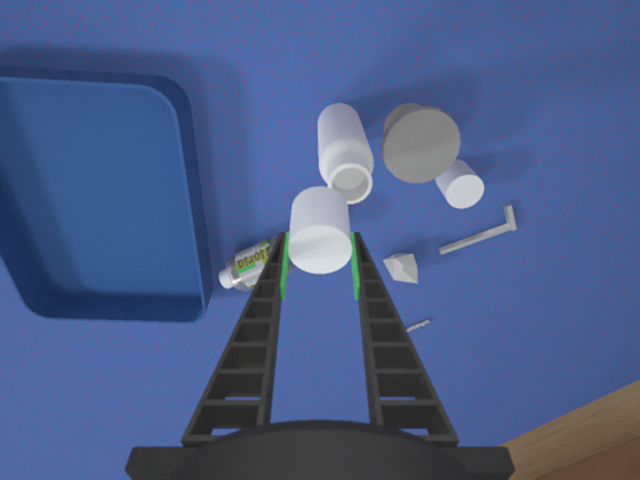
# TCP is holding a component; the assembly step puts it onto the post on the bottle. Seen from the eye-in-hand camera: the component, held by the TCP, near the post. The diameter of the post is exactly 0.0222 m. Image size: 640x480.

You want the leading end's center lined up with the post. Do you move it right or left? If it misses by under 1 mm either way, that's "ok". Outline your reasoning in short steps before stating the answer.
Leading end at (319, 210), post at (350, 184)
Gap along the axis ≈ 15.2 mm
Pushed straight on, it lands at (319, 195)
Its miss has a component of 31.7 px left
Scale that way ≈ 1.99 px/mm
Offset = 31.7 / 1.99 = 15.9 mm
=> right

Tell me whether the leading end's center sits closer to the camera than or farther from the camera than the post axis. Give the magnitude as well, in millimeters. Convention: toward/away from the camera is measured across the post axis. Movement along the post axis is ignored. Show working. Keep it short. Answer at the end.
Leading end at (319, 210), post at (350, 184)
Gap along the axis ≈ 15.2 mm
Pushed straight on, it lands at (319, 195)
Its miss has a component of 7.3 px farther from the camera
Scale that way ≈ 1.8 px/mm
Offset = 7.3 / 1.8 = 4.1 mm
=> 4.1 mm farther

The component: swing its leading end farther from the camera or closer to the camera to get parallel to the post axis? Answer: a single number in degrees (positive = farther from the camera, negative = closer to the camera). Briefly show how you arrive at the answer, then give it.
If it were straight, the component would be seen about 29° from end-on
It's seen about 35° from end-on
Its tail end leans 35 - 29 = 6° farther from the camera, so its leading end points closer to the camera
=> 6

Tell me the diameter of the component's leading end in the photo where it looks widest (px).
56

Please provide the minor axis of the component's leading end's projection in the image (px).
46

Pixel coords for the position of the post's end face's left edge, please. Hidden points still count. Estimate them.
(329, 187)

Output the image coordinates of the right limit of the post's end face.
(371, 182)

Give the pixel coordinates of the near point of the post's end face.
(348, 164)

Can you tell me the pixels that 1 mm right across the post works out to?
2.0

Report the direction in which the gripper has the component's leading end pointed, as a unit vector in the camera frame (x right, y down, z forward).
[0.00, -0.64, 0.77]

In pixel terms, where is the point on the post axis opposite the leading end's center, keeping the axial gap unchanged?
(352, 198)

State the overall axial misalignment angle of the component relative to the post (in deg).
6
